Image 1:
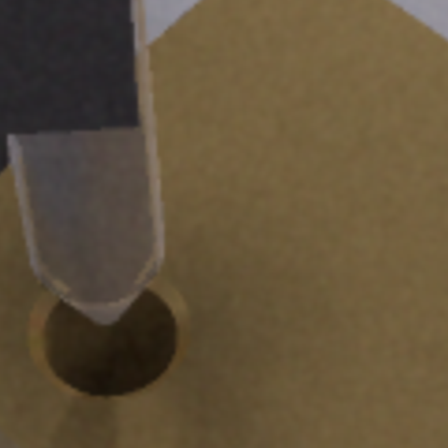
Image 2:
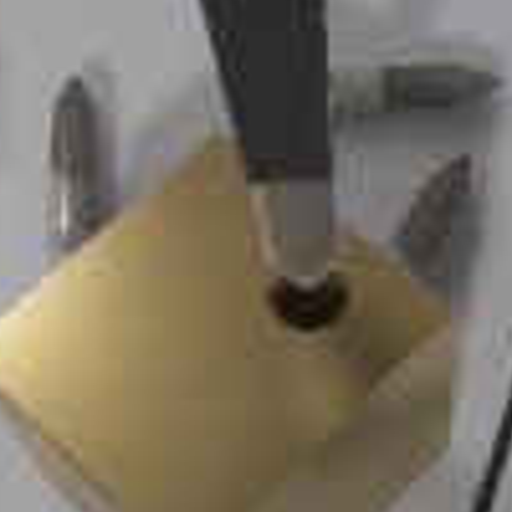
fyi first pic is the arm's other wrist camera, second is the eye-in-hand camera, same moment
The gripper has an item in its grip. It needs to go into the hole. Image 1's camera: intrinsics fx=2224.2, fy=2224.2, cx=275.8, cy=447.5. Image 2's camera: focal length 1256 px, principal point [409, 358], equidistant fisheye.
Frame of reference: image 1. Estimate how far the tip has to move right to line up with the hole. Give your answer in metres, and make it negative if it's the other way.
0.0001
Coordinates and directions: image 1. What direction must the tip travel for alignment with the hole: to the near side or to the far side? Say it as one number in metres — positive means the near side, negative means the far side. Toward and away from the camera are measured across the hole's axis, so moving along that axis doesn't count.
0.0000
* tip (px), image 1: [105, 310]
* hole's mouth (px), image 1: [109, 330]
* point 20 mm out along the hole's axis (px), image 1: [90, 182]
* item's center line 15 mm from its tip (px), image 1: [90, 198]
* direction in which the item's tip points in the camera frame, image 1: [0.00, 0.47, 0.88]
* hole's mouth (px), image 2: [309, 292]
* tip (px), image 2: [308, 281]
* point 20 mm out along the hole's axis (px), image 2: [298, 209]
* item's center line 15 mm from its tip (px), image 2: [301, 218]
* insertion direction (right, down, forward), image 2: [0.00, 0.47, 0.88]
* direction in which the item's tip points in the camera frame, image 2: [0.00, 0.47, 0.88]
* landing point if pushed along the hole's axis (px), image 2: [310, 292]
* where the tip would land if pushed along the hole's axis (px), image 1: [108, 330]
